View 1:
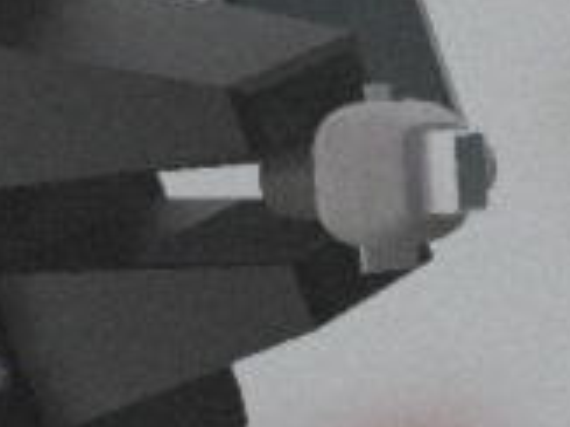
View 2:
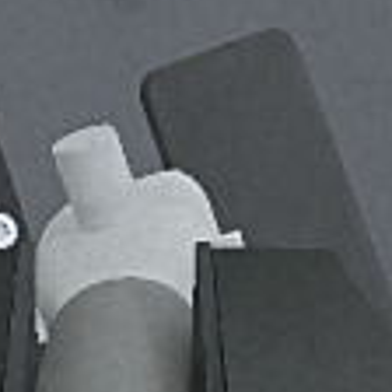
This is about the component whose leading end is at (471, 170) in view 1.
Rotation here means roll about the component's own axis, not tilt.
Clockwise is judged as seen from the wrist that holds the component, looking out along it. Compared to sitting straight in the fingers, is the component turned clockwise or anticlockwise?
anticlockwise
